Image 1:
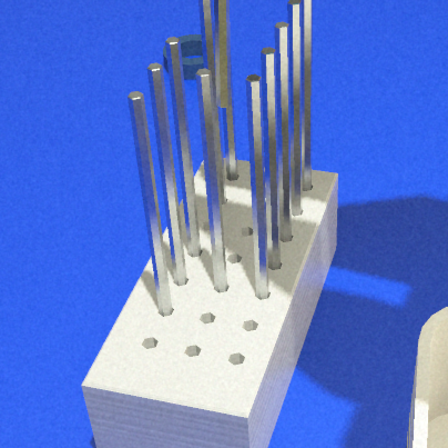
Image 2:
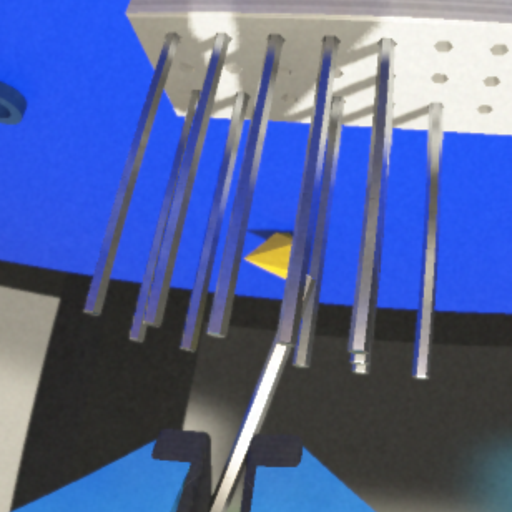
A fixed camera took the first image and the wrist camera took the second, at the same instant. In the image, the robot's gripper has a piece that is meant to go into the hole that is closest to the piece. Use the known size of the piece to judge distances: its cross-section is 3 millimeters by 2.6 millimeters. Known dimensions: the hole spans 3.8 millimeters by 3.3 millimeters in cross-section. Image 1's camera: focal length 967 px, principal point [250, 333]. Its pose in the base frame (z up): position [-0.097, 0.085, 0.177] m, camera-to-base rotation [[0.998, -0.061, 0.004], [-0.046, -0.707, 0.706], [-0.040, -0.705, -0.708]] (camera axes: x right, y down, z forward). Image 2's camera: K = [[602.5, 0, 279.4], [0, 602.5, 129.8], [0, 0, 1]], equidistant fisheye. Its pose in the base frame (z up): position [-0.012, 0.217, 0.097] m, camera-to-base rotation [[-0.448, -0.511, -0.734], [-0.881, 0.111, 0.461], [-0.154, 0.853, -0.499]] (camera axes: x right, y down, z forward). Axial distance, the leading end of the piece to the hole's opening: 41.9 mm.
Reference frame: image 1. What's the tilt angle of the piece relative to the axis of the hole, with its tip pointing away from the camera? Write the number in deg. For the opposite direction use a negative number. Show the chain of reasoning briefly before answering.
If it were straight, the piece would be seen about 58° from end-on
It's seen about 70° from end-on
Its rear end leans 70 - 58 = 12° further from the camera, so its tip points nearer to the camera
Answer: -12
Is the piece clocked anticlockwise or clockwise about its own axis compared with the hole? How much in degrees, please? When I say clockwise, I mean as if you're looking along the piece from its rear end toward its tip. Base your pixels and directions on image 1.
Can't tell exactly from this view: somewhere between 14 deg clockwise and 14 deg anticlockwise. I'd look again from closer, or from another side.
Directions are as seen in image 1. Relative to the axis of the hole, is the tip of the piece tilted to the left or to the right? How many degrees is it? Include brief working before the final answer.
Tip at [223, 105]
10 mm back along its center line: [222, 58]
If it were straight, that would be at [220, 62]
The difference has a component of 2.4 px to the right
At about 4.97 px/mm, that's 2.4 / 4.97 = 0.5 mm
Its rear end leans asin(0.5 / 10) = 3° that way, so its tip points to the left
Answer: 3 deg left
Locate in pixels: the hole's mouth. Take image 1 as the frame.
[234, 258]
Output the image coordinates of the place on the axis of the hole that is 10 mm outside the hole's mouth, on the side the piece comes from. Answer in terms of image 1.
[232, 225]
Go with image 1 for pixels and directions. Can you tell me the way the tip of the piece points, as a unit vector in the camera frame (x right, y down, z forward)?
[0.00, 0.83, 0.55]
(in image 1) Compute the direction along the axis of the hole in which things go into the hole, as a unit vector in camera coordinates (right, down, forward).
[0.04, 0.70, 0.71]
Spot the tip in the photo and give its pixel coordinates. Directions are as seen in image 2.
[307, 277]
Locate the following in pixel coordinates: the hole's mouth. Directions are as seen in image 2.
[334, 73]
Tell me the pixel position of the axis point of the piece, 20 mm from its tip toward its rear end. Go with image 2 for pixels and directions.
[265, 389]
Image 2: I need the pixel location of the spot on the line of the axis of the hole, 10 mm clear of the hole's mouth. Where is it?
[328, 115]
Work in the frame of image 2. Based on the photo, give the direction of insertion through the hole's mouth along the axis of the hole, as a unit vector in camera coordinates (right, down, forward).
[0.15, -0.85, 0.50]
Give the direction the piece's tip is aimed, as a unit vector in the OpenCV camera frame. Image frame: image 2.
[0.35, -0.83, 0.43]
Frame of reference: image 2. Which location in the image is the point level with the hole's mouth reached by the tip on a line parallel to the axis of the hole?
[335, 73]
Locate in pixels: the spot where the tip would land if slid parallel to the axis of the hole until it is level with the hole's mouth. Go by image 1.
[234, 259]
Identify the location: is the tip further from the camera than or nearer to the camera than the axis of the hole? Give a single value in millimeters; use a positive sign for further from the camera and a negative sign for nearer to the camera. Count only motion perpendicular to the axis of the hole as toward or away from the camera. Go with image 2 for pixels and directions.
-0.1
